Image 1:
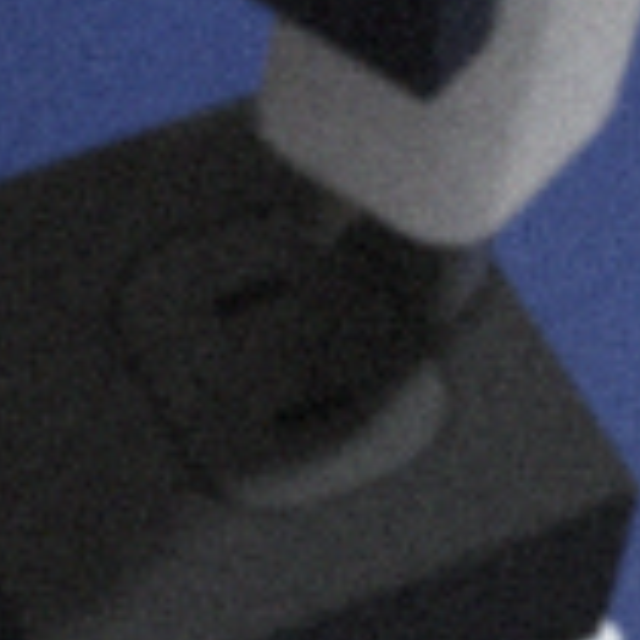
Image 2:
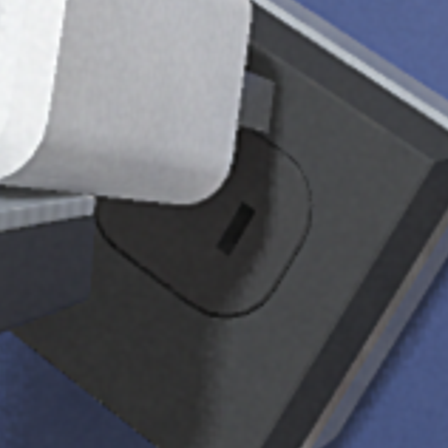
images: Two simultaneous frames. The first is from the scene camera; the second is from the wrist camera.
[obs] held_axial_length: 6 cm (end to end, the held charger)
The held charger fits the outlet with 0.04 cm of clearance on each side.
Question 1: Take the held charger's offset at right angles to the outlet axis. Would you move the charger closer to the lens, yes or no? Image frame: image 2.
No

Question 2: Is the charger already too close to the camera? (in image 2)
Yes

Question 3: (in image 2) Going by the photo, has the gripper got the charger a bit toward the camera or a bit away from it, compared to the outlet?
A bit toward the camera, 5.0 mm.

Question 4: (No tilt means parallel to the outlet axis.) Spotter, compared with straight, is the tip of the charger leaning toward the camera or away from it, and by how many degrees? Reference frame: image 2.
Away from the camera, 2.2°

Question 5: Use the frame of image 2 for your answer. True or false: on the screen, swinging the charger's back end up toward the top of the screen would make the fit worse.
True

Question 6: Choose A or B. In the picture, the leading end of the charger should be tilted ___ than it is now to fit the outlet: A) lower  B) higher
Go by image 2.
B

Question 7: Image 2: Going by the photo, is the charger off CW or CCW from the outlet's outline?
It's off 27.6° CCW.

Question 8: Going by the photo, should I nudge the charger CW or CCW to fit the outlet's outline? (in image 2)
Nudge it 27.6° CW.

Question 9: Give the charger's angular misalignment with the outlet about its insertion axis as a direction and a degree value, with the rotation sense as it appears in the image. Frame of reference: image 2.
anticlockwise 27.6 deg

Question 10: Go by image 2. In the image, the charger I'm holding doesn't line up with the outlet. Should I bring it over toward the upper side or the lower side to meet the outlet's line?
lower

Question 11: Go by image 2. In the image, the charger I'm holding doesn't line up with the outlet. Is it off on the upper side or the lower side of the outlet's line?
upper

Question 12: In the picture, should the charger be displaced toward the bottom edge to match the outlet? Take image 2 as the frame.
Yes
